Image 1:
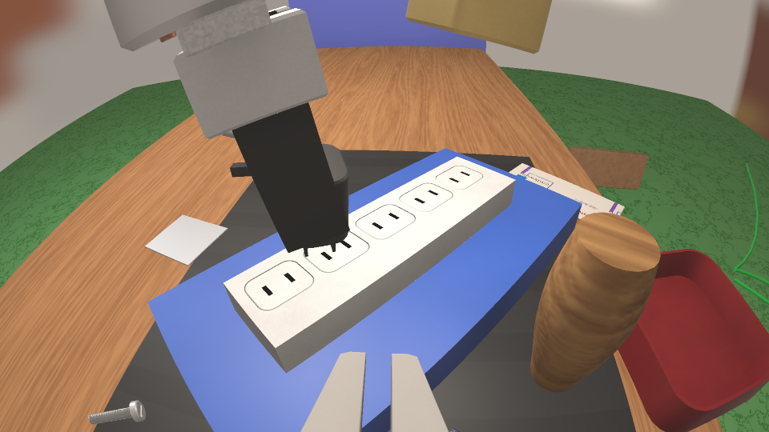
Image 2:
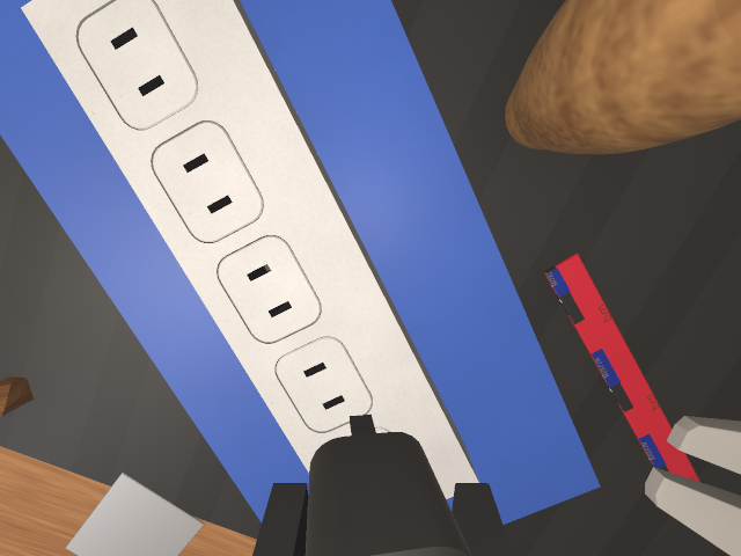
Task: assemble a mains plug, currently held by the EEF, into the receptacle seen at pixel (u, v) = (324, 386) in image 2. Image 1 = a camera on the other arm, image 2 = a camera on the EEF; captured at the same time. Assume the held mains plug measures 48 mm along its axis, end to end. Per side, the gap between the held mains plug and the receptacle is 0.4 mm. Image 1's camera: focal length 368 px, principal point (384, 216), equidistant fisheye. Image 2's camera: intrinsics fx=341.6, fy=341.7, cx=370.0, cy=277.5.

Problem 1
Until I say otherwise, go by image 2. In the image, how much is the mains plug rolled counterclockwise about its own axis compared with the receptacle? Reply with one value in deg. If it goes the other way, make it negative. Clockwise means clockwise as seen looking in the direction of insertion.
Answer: -26
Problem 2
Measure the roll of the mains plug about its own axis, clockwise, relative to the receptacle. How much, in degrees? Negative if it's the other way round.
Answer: 26
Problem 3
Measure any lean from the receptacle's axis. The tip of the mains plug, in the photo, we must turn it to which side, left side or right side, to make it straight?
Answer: right
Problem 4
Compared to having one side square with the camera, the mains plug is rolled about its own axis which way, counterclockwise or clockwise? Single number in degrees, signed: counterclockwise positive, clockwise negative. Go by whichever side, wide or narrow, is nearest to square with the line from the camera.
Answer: -9
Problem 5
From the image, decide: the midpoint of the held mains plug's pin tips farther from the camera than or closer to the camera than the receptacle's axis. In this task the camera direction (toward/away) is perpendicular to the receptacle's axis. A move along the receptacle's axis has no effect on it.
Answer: Farther
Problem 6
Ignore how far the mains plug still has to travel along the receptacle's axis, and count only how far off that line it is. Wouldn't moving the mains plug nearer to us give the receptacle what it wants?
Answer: Yes
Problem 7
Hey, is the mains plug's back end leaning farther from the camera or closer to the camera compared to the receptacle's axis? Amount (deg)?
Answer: Closer, 4°
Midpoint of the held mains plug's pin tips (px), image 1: (319, 249)
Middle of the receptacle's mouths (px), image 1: (336, 250)
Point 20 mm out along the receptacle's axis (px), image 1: (331, 217)
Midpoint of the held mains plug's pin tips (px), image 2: (360, 437)
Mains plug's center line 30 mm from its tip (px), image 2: (377, 526)
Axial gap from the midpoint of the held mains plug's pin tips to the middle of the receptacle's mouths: 12.2 mm
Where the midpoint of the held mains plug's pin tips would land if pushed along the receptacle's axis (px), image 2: (362, 412)
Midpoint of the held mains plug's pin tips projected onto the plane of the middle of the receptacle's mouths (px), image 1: (322, 269)
